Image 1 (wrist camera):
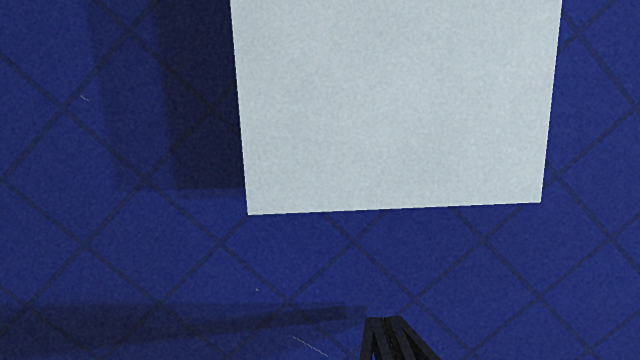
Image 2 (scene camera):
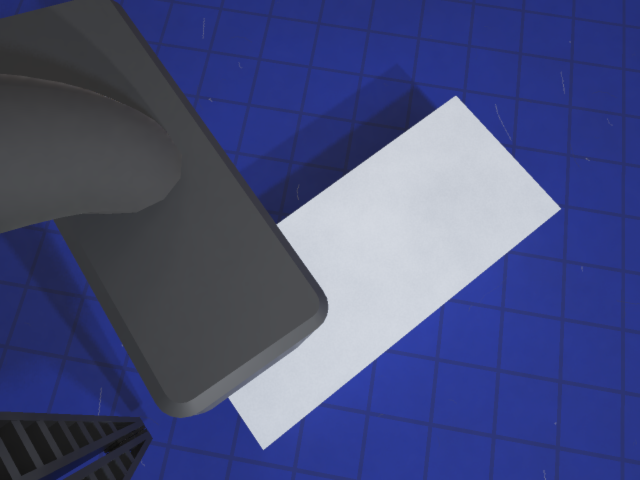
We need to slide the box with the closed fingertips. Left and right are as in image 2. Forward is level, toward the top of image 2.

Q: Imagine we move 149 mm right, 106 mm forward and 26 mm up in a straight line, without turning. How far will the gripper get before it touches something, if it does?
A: About 40 mm
